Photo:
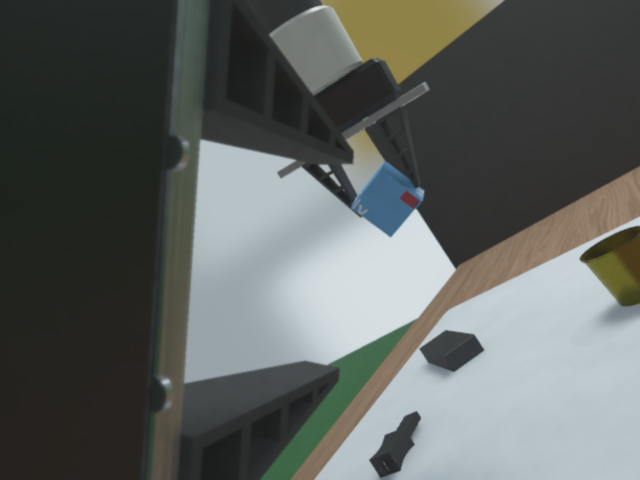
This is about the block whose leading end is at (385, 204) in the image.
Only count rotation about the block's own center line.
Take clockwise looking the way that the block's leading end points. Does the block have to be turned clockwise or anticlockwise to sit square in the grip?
Anticlockwise
